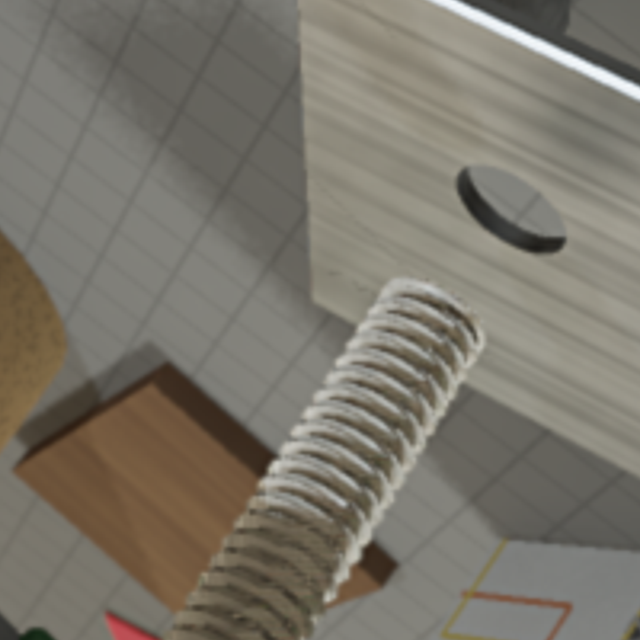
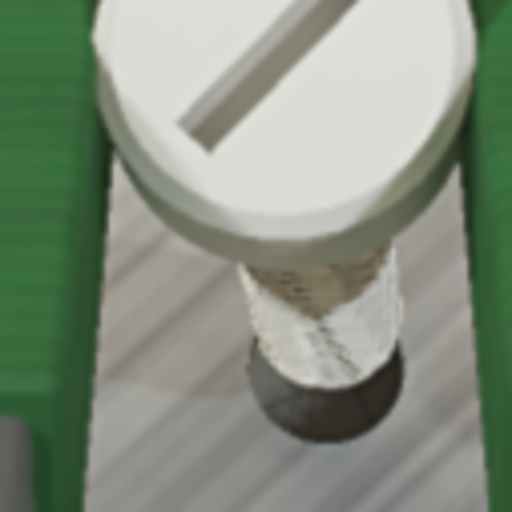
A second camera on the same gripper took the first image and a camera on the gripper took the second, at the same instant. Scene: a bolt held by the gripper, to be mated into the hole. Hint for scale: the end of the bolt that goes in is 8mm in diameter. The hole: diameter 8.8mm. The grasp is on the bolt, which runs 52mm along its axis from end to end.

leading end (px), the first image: [435, 313]
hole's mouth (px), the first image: [510, 210]
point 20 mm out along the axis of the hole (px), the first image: [355, 425]
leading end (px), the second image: [327, 317]
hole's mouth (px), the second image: [326, 367]
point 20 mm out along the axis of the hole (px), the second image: [327, 263]
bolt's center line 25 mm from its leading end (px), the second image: [308, 208]
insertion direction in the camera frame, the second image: [0.01, 0.44, 0.90]
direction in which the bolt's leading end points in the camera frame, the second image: [0.04, 0.38, 0.93]
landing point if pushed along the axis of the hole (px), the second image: [326, 366]
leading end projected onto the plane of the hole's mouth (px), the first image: [510, 210]
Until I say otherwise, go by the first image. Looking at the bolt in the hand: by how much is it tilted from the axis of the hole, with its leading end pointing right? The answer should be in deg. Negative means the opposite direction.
-4
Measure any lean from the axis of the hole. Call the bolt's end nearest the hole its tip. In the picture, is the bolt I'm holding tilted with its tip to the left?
Yes
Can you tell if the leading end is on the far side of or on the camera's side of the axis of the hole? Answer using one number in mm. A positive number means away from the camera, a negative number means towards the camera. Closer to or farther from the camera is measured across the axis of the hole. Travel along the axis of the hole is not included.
0
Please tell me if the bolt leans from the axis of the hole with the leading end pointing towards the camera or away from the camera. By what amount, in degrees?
3 degrees away
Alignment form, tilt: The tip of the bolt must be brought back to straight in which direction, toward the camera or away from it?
The tip must be brought back 3° toward the camera.
